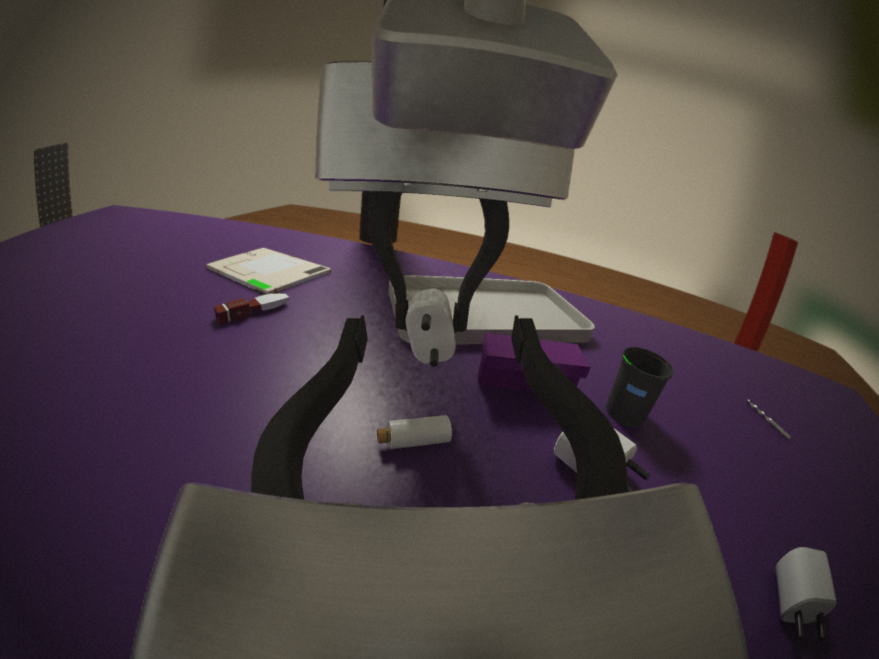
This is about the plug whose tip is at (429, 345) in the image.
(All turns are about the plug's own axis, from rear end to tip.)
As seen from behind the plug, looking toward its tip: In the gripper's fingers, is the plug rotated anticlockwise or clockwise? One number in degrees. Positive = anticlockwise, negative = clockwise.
-16
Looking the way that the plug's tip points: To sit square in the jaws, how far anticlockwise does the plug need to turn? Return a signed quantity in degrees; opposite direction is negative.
16
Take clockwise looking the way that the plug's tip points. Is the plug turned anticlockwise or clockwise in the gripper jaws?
clockwise
